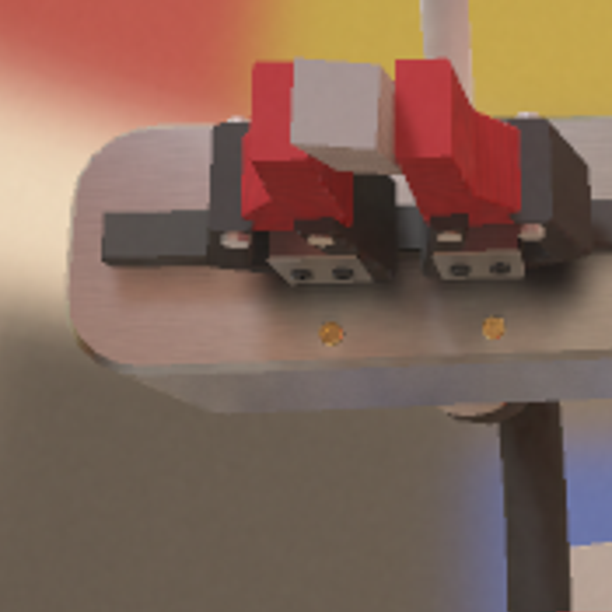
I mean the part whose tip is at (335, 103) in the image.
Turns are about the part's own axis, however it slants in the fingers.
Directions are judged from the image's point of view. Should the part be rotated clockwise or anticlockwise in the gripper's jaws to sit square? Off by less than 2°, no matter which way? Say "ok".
anticlockwise
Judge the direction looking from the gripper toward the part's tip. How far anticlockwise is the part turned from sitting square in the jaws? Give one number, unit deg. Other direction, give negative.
5.6
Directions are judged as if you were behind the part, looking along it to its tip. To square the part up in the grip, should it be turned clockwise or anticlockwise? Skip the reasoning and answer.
clockwise
